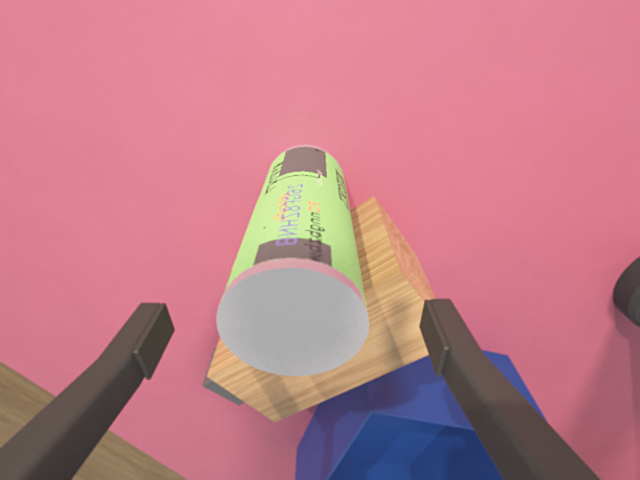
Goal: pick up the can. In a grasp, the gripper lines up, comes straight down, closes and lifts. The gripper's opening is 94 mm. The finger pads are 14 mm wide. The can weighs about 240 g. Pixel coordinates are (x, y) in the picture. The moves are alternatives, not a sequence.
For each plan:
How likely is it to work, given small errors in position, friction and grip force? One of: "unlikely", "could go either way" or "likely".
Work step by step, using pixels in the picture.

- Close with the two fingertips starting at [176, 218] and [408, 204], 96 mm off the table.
Way in: clear.
The fingers overlap it by 38 mm from their tips.
They meet a corner or a slope.
That's too steep for friction to hold.
Answer: unlikely

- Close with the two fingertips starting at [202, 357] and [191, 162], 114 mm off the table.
Way in: clear.
Between the pads: nothing. They close 5 mm to the side of it.
Answer: unlikely

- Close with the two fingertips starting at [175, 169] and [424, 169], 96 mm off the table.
Way in: clear.
Between the pads: nothing. They close 10 mm to the side of it.
Answer: unlikely

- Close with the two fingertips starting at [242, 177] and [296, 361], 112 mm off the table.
Way in: clear.
The fingers overlap it by 22 mm from their tips.
Width at the pads: 52 mm
Once gripped, the pads press on it about 5° from head-on.
Weight: about 240 g
Center of mass: [301, 231], 9 mm horizontally from the middle of where it's gripped
The pads can hold that.
Answer: likely

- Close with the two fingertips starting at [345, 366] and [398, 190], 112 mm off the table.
Way in: clear.
The fingers overlap it by 22 mm from their tips.
They meet a corner or a slope.
That's too steep for friction to hold.
Answer: unlikely

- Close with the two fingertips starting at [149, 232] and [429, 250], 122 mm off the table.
Way in: clear.
The fingers overlap it by 12 mm from their tips.
They meet a corner or a slope.
That's too steep for friction to hold.
Answer: unlikely
